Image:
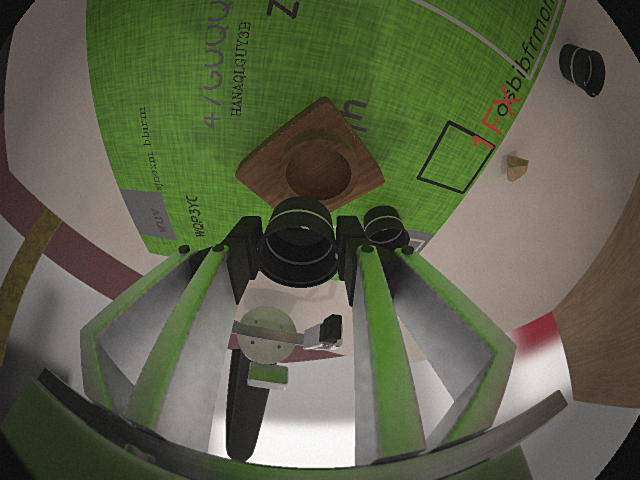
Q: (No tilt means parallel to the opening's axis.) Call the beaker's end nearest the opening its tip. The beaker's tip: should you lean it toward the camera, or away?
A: toward
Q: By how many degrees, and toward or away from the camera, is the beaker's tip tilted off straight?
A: 10 degrees, away from the camera.
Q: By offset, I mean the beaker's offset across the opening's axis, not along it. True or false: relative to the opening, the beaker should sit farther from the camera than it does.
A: False
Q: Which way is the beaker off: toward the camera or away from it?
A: Away from the camera, 13.2 mm.
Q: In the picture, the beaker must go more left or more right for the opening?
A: More right
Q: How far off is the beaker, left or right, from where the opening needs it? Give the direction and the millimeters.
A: 9.4 mm left
